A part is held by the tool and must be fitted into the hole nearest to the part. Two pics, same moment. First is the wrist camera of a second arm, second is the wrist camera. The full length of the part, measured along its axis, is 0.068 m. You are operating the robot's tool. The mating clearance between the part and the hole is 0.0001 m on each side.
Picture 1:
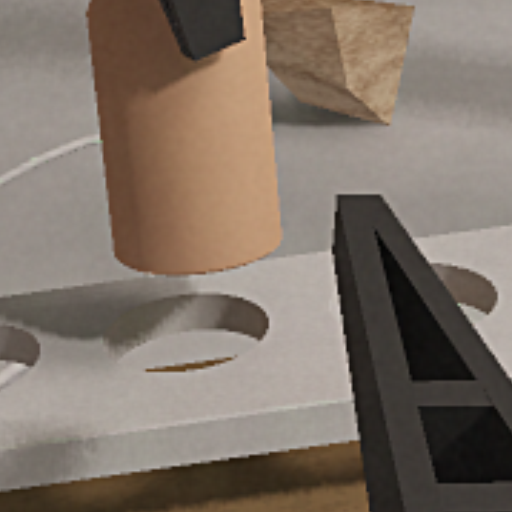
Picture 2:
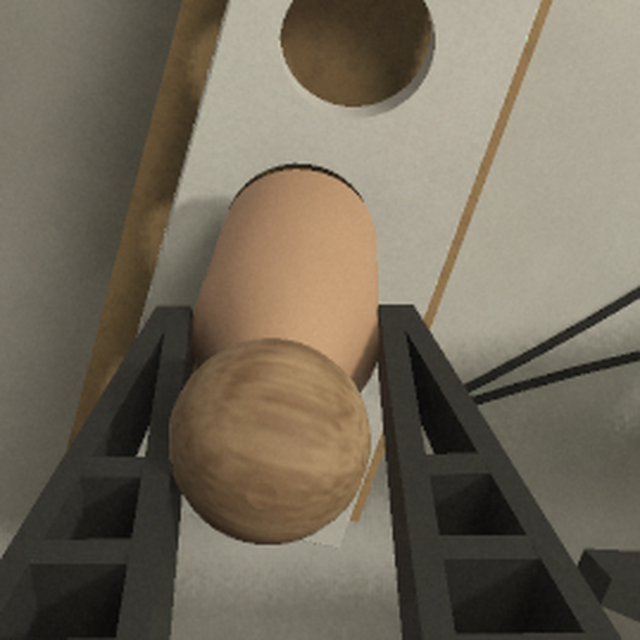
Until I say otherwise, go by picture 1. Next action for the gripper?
Tilt the part's rear end 4.4° toward the viewer, pivoting on its leading end. Move the part 3 mm to the left and 1 mm toward the viewer. Then slide it straight in.
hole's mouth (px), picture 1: [185, 330]
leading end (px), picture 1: [198, 246]
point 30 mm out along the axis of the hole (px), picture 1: [157, 129]
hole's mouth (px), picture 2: [297, 232]
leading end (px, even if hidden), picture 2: [299, 242]
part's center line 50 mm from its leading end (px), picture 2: [275, 403]
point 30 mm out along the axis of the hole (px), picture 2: [300, 318]
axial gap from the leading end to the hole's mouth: 12 mm
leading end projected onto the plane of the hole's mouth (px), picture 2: [298, 212]
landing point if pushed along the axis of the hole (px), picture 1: [208, 324]
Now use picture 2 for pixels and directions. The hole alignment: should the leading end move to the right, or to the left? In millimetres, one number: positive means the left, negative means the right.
0
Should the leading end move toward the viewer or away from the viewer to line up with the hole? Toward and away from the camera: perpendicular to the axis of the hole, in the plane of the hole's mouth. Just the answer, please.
away
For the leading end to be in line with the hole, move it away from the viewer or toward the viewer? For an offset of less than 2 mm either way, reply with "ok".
away
